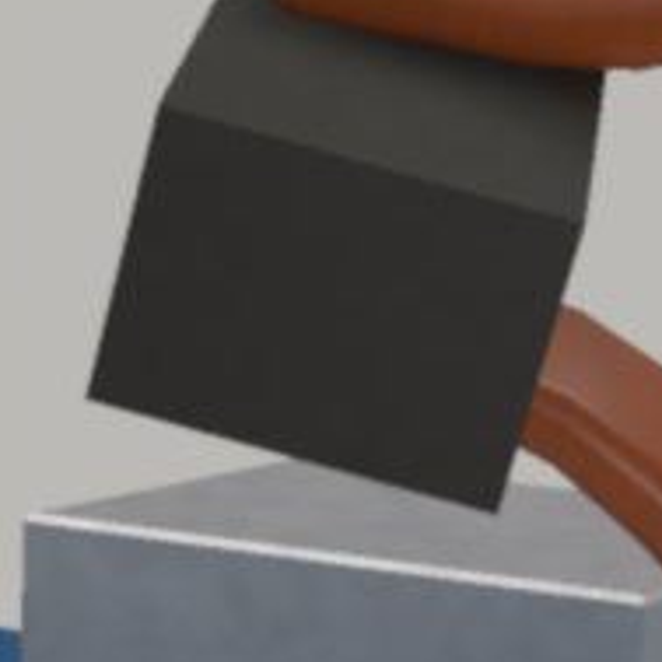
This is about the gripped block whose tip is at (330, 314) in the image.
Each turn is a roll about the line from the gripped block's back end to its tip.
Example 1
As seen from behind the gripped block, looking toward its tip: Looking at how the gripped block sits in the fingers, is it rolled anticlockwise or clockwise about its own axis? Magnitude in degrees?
4 degrees anticlockwise
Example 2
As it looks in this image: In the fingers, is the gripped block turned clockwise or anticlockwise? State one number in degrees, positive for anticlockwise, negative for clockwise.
-4
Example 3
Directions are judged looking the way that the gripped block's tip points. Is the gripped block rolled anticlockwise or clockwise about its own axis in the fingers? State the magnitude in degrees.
4 degrees anticlockwise
